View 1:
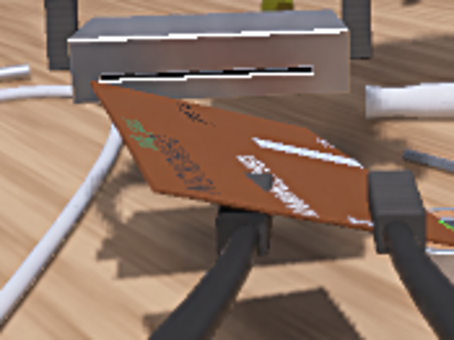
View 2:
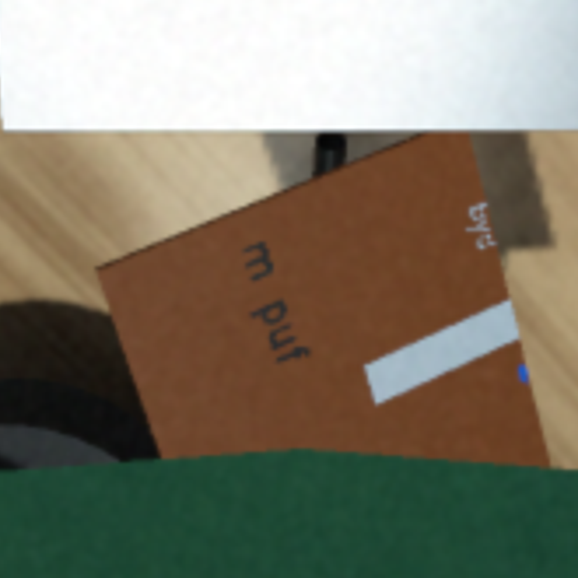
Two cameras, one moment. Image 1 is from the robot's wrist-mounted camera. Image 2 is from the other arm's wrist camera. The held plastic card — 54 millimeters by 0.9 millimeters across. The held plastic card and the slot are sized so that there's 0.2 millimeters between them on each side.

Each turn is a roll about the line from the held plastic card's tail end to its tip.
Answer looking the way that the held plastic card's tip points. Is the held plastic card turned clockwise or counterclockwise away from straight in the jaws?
Clockwise

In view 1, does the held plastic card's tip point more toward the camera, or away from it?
Away

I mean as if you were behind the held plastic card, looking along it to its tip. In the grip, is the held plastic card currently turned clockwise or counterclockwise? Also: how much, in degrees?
18 degrees clockwise

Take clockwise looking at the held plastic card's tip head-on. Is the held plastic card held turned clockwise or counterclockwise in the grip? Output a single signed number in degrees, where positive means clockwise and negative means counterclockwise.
-18

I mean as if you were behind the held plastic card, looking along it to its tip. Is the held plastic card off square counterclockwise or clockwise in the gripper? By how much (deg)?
18 degrees clockwise
